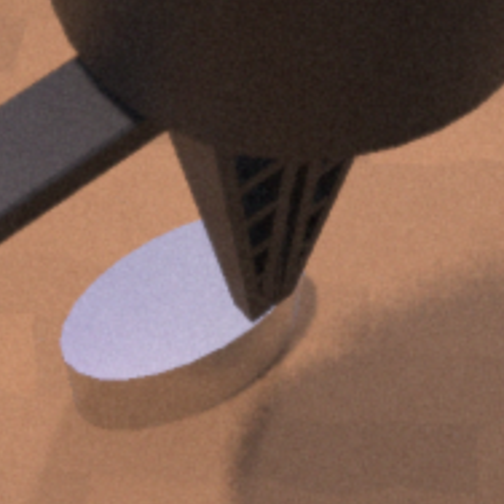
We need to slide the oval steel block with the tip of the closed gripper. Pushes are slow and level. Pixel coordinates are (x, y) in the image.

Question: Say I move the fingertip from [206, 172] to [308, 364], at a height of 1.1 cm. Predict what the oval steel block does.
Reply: It slides, and turns clockwise by about 50° (seen from above).
